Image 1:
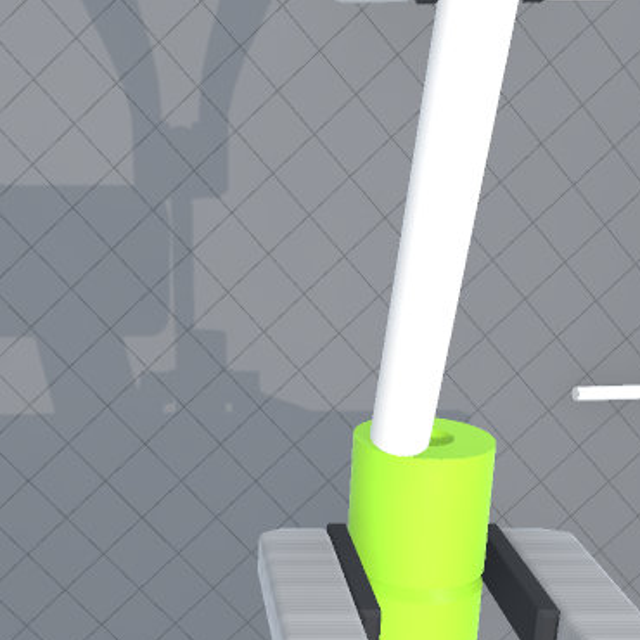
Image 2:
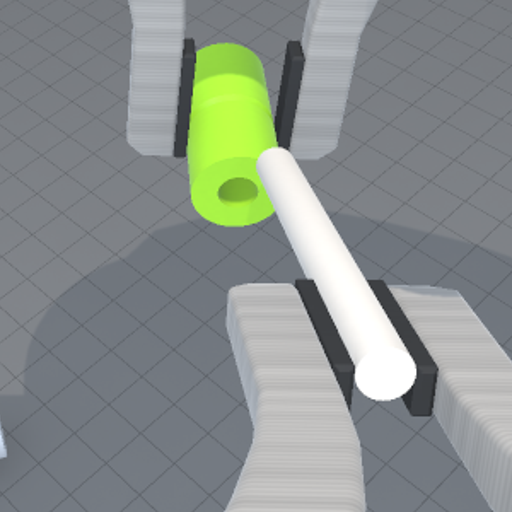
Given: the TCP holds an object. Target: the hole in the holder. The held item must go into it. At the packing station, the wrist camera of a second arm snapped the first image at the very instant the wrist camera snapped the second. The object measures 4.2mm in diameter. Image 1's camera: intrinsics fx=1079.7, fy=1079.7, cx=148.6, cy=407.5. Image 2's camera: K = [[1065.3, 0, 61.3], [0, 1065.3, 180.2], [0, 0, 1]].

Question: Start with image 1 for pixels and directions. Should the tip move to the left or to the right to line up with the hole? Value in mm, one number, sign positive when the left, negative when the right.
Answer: -1.7
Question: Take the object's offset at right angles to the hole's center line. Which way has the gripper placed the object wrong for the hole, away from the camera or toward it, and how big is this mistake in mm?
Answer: Toward the camera, 6.5 mm.
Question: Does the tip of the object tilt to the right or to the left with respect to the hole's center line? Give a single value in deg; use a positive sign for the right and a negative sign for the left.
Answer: -5
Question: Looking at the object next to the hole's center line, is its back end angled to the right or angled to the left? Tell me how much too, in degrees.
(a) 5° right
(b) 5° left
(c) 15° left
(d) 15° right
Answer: a
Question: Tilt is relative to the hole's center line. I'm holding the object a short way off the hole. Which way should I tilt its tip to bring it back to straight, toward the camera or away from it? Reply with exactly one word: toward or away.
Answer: toward
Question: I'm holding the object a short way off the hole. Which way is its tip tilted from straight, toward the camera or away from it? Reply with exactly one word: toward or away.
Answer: away
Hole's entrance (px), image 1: [423, 436]
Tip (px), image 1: [399, 437]
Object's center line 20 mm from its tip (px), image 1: [444, 185]
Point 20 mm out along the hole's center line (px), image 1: [443, 175]
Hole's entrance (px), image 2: [237, 192]
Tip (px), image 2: [275, 165]
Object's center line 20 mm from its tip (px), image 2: [311, 234]
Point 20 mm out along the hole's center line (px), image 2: [255, 324]
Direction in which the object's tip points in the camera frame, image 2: [0.02, -0.33, 0.94]
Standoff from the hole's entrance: 1.9 mm
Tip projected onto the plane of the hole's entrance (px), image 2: [273, 154]
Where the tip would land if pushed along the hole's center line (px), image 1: [397, 461]
